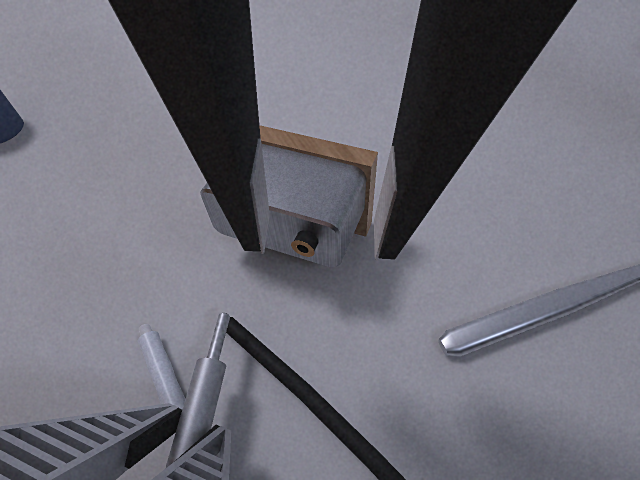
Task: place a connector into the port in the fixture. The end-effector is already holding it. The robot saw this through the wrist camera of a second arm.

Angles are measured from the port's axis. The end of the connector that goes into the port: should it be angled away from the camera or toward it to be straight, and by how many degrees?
Toward the camera, 8.1°

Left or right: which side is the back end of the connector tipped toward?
Right

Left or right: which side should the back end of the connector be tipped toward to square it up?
Left

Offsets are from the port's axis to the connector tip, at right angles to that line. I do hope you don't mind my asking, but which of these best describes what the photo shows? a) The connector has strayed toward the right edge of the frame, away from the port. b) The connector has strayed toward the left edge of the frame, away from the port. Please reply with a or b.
b

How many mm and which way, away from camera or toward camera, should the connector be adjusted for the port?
19.6 mm toward the camera.

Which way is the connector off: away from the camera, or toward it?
away
